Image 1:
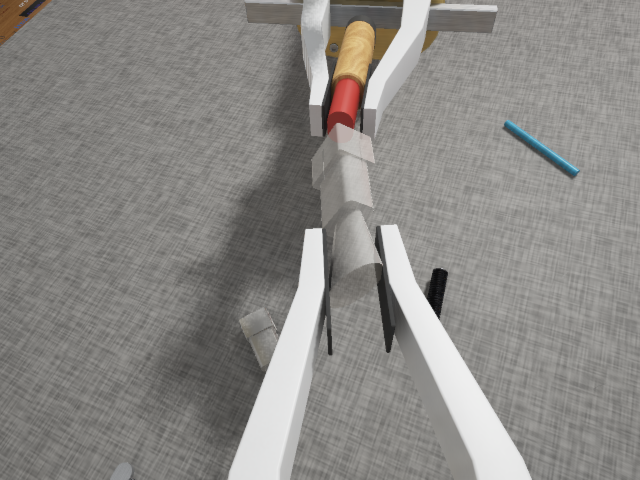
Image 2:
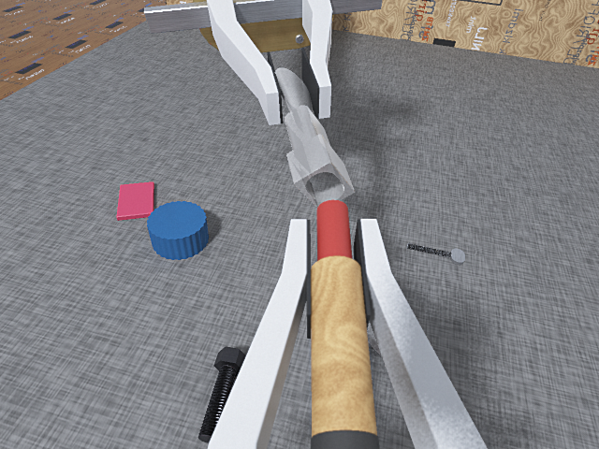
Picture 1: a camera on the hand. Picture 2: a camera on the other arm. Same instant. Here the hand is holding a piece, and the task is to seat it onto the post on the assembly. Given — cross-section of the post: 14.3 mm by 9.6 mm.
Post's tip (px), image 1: (340, 127)
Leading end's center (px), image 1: (340, 148)
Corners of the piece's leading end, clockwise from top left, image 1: (336, 121), (371, 136), (343, 173), (310, 160)
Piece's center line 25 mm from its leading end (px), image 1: (345, 200)
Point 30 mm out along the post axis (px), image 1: (327, 185)
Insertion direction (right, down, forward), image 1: [0.17, -0.78, 0.60]
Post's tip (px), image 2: (332, 215)
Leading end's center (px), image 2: (325, 188)
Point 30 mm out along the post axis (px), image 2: (328, 151)
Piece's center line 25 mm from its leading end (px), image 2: (309, 140)
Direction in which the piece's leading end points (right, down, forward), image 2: [0.19, 0.76, -0.62]
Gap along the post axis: 12 mm
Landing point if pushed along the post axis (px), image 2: (326, 215)
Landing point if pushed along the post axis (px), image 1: (344, 127)
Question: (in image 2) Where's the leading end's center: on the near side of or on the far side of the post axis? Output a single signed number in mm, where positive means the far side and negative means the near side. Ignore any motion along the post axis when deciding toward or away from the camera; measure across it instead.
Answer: 0
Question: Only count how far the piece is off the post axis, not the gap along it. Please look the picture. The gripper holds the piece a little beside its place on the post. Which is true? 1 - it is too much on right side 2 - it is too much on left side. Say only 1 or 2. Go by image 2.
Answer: 2
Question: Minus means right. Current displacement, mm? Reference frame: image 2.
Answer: 2 mm
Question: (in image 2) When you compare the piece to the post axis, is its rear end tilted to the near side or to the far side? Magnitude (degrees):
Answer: Near side, 1 deg
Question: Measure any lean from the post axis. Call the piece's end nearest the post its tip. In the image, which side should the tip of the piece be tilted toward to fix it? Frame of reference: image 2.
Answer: Left
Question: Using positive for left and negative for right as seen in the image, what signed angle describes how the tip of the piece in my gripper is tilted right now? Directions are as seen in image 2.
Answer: -11°
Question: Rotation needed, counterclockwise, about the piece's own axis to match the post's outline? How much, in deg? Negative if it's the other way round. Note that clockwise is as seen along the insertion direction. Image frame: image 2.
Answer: 31
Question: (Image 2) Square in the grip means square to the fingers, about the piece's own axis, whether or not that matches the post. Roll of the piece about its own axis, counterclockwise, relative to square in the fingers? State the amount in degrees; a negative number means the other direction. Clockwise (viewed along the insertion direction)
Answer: -31
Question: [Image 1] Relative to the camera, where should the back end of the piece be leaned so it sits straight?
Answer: Away from the camera
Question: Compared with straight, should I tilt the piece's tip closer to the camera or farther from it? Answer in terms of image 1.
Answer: Closer to the camera.
